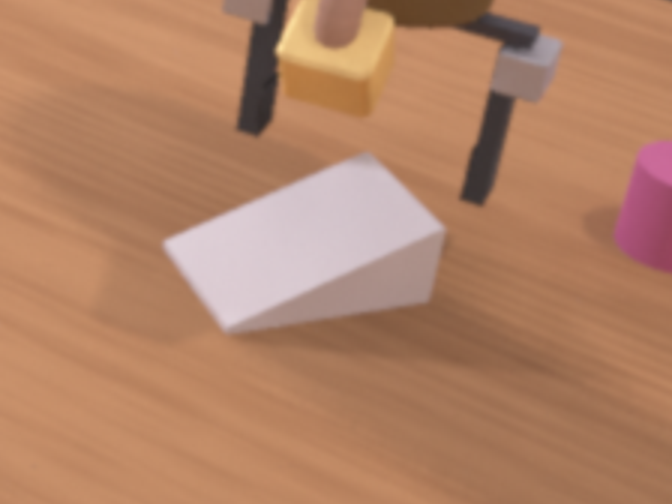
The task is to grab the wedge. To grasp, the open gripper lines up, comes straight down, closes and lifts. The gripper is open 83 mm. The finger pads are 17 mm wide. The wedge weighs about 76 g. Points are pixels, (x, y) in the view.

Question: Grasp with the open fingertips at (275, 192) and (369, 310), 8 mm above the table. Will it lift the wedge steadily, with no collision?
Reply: Yes
